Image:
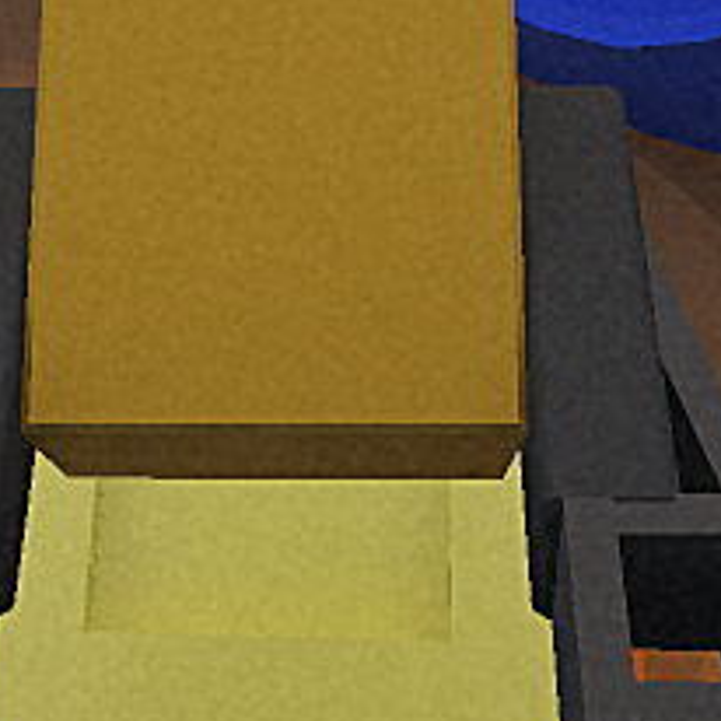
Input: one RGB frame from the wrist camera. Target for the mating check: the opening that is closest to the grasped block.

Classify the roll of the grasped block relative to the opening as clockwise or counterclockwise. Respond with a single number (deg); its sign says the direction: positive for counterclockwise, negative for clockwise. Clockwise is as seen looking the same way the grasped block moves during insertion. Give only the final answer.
+1
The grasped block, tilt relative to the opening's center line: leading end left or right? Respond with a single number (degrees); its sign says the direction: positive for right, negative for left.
+1
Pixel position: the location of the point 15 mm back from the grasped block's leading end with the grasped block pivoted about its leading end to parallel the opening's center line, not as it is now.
[279, 161]
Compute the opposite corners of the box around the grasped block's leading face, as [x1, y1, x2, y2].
[77, 73, 493, 472]
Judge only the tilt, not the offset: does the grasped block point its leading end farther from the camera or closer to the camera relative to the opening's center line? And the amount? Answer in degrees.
12° farther
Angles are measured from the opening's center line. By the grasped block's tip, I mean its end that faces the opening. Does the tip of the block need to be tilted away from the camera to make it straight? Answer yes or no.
no
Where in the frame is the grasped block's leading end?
[286, 266]
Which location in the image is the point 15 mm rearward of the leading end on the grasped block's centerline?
[279, 211]
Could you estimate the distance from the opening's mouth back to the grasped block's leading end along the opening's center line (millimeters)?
37
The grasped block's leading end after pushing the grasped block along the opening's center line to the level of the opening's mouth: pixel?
[299, 456]
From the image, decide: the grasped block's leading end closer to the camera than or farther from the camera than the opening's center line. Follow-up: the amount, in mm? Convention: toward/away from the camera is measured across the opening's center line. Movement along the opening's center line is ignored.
0 mm
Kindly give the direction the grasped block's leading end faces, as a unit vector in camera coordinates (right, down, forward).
[0.02, 0.34, 0.94]
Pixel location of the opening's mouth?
[274, 456]
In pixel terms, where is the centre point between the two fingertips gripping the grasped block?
[283, 142]
